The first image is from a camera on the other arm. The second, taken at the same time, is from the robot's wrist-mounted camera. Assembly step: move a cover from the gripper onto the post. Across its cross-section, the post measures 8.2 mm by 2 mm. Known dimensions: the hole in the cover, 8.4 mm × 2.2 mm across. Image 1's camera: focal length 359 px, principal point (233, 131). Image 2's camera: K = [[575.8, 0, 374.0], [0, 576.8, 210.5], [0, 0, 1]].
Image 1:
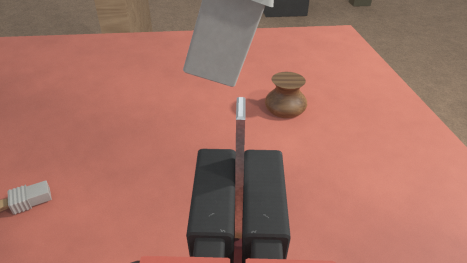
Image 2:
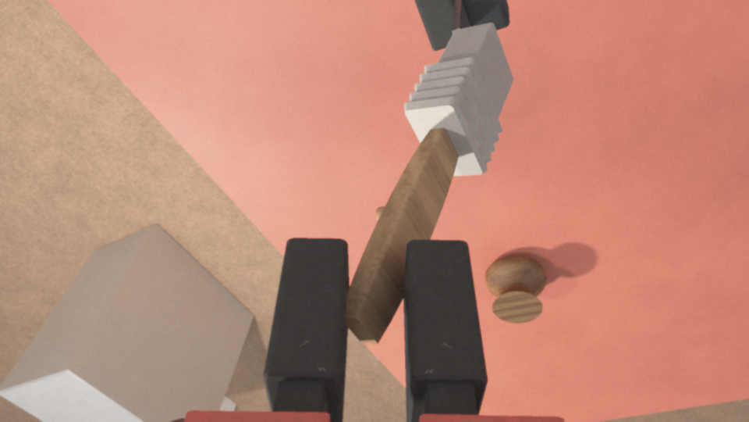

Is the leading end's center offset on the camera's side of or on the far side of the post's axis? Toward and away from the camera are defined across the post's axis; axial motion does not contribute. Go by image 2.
Camera's side
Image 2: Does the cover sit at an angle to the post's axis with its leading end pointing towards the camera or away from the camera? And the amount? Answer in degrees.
11.6° towards
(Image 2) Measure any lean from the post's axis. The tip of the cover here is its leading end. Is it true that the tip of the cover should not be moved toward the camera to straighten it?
Yes
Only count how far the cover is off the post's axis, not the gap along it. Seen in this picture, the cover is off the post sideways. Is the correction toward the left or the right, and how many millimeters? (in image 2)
Toward the left, 6 mm
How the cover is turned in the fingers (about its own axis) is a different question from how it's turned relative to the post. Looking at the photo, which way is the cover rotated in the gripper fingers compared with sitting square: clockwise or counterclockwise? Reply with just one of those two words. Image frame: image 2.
counterclockwise
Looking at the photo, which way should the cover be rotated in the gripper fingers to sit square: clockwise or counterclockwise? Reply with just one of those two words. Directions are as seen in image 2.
clockwise
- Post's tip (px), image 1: (240, 106)
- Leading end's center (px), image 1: (210, 62)
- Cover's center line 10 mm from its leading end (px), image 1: (226, 14)
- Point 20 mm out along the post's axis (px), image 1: (242, 15)
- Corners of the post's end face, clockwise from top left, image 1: (238, 97), (243, 97), (243, 116), (238, 116)
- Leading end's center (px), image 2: (484, 55)
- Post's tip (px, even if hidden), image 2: (460, 45)
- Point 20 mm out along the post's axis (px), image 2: (458, 83)
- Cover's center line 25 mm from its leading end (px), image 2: (451, 127)
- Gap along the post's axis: 10 mm
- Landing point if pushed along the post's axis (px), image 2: (484, 36)
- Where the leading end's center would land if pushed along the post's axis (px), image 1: (212, 106)
